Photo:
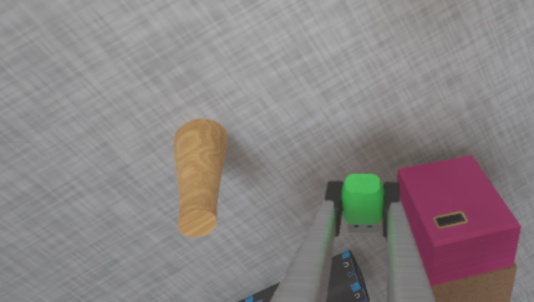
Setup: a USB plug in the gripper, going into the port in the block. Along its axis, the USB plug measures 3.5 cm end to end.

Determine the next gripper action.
Tilt the USB plug's rear end 18 degrees farther from the camera, pivoting on its leading end. Twist it 17 degrees counterclockwise, as seen from its rear end. Move the USB plug 36.5 mm right and 15.7 mm farther from the camera. Then push it straight in.
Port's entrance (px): (450, 219)
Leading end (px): (363, 227)
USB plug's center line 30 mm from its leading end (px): (362, 190)
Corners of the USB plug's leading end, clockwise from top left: (349, 221), (378, 222), (377, 233), (348, 232)
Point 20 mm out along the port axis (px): (454, 184)
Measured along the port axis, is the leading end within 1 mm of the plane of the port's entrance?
No
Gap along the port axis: 7.6 mm
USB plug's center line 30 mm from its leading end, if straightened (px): (364, 169)
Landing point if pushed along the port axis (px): (363, 240)
